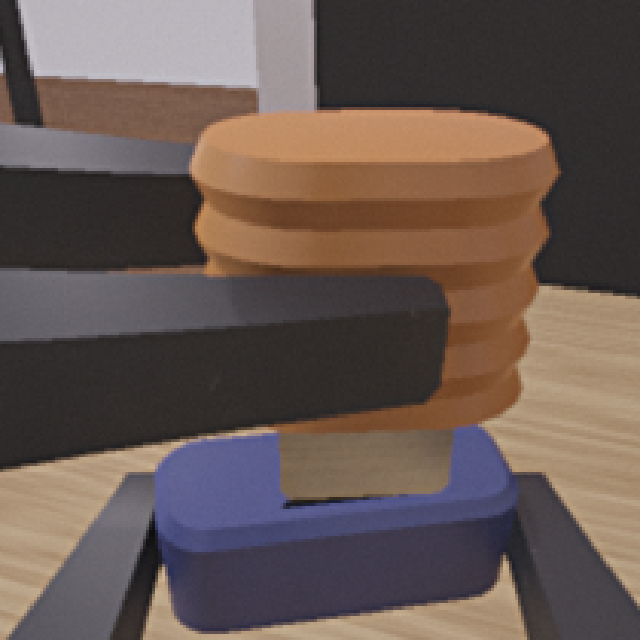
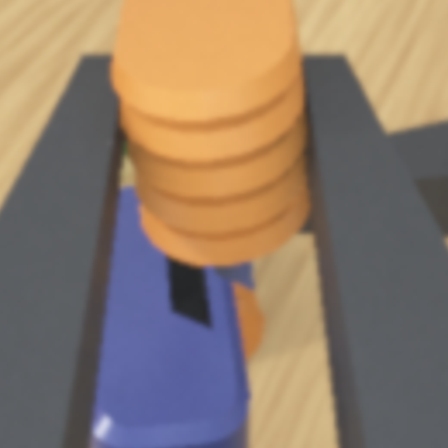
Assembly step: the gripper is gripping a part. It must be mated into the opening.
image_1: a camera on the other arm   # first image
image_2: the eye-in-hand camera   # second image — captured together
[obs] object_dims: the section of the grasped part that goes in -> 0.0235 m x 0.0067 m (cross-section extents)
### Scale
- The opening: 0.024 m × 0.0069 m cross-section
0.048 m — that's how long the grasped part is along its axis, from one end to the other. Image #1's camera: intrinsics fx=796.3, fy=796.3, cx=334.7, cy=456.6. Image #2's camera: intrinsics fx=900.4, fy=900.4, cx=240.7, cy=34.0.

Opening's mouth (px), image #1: (353, 485)
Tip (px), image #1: (362, 483)
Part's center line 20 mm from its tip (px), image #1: (367, 358)
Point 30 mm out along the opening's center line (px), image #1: (362, 319)
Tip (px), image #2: (234, 245)
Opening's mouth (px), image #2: (187, 277)
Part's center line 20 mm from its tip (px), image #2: (223, 158)
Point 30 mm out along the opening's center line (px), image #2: (184, 148)
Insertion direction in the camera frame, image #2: [-0.02, 0.84, 0.54]
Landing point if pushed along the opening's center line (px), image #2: (233, 276)
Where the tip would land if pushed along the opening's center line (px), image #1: (359, 522)

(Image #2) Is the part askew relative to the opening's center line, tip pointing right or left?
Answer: Right

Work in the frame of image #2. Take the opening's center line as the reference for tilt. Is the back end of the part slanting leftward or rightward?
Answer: It slants leftward.

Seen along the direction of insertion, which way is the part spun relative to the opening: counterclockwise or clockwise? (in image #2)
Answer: It's spun clockwise.

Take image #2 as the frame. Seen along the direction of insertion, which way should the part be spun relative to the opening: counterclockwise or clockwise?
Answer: It should be spun counterclockwise.

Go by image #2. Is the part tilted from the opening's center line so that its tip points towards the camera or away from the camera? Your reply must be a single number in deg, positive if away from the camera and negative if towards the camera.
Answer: 0

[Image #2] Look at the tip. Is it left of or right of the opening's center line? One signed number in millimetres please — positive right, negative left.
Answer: +8

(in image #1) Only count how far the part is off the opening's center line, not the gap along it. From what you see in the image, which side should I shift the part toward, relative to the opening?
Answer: The left

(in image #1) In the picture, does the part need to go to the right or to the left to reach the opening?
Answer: It needs to go to the left.
